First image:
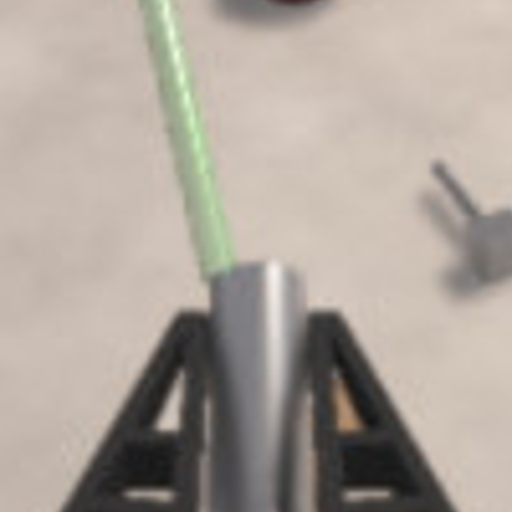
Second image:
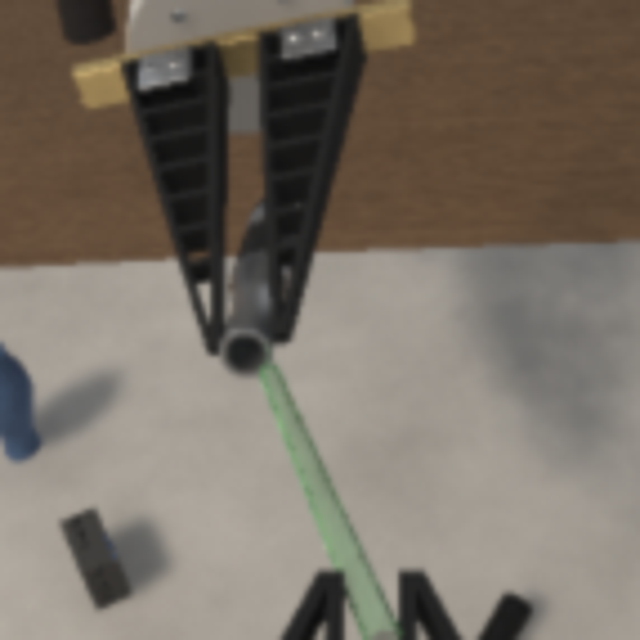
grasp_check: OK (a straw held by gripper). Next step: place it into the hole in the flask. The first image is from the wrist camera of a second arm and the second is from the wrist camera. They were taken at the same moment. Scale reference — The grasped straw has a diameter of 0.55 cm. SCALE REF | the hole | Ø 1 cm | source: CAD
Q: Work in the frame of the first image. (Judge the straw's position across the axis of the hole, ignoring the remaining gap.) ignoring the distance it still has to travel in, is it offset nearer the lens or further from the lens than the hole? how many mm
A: further from the lens, 5 mm
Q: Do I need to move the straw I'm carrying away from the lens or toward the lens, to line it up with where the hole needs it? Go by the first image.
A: I need to move it toward the lens.
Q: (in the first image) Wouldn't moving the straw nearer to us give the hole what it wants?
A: Yes
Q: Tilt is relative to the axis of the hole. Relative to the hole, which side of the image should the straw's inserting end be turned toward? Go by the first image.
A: Left
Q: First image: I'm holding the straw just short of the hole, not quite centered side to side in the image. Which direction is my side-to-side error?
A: Leftward.
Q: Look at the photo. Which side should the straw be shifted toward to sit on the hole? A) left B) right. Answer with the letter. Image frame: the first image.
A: B
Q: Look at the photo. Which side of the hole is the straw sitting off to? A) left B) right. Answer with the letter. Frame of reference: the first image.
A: A
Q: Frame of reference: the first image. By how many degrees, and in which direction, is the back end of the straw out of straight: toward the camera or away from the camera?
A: 6°, toward the camera
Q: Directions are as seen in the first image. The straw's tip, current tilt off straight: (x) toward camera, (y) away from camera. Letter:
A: y
